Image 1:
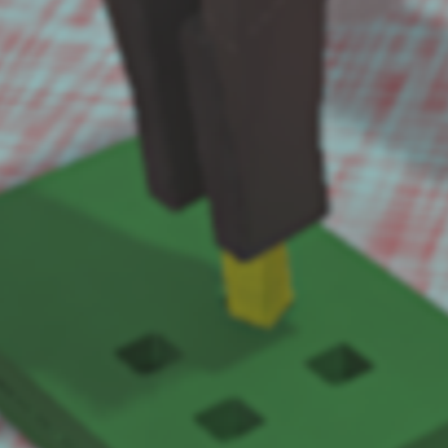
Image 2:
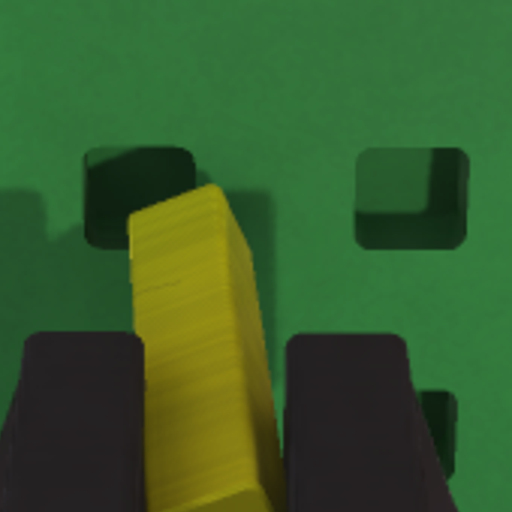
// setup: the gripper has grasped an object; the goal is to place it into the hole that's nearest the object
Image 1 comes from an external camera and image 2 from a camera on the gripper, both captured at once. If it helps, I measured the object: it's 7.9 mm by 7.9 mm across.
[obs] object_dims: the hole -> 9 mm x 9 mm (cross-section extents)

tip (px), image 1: [261, 306]
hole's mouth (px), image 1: [257, 302]
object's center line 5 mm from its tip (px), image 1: [258, 284]
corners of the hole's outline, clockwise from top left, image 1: [219, 300], [262, 280], [295, 304], [251, 325]
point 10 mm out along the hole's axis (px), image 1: [255, 252]
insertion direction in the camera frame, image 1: [0.03, 0.88, 0.46]
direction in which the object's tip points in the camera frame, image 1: [0.09, 0.81, 0.58]
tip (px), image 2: [189, 235]
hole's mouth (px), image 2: [139, 198]
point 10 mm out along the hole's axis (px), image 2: [134, 252]
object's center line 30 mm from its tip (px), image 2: [215, 473]
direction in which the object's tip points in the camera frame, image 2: [-0.03, -0.50, 0.87]
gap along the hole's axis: 2.4 mm
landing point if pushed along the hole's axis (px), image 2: [189, 222]
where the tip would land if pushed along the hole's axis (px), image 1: [261, 318]
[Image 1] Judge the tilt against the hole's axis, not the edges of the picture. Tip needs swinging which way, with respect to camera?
Toward the camera.
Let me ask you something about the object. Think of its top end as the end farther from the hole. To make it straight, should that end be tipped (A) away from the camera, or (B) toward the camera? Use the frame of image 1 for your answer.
A
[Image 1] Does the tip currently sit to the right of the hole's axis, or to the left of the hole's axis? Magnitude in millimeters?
right, 0.6 mm
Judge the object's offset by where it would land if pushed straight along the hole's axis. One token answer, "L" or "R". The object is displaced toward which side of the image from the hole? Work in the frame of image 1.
R
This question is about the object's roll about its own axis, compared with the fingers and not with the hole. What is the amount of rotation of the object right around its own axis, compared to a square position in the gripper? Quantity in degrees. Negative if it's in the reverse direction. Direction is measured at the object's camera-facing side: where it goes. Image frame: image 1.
22
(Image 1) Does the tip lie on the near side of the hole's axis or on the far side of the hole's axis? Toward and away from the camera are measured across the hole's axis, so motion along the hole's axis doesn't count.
near side
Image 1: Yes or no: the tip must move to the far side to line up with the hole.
yes
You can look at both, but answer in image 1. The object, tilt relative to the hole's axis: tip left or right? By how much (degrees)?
right, 4°
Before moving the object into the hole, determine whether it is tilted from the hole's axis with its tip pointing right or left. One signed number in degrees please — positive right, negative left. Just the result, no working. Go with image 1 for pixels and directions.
4
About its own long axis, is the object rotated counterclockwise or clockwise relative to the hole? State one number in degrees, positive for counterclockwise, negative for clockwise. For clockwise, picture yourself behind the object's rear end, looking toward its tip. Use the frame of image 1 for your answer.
22
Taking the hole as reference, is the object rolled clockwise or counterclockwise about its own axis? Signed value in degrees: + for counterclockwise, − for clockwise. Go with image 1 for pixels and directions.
22
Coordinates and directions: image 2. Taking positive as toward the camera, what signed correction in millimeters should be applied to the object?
+1.9 mm
